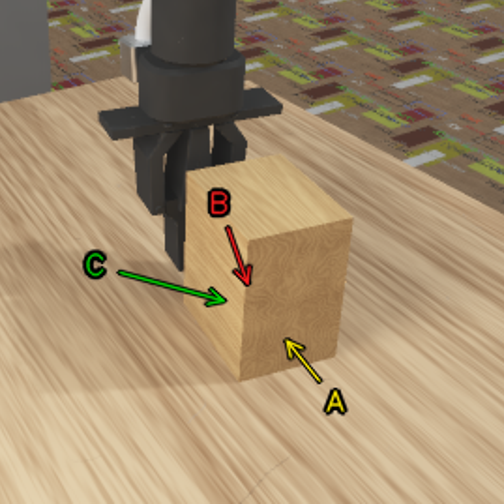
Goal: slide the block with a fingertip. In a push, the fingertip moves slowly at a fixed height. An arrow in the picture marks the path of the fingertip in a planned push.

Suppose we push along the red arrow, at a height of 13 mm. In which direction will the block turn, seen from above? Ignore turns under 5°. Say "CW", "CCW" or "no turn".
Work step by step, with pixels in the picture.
The push goes from (227, 228) to (247, 283).
In the picture, it goes mostly down.
The center of mass is at (260, 263). Projected to the push's height, it's at (257, 308).
The push's line passes through the center of mass.
Pushing down, through the center of mass, slides it with almost no turn.
Answer: no turn
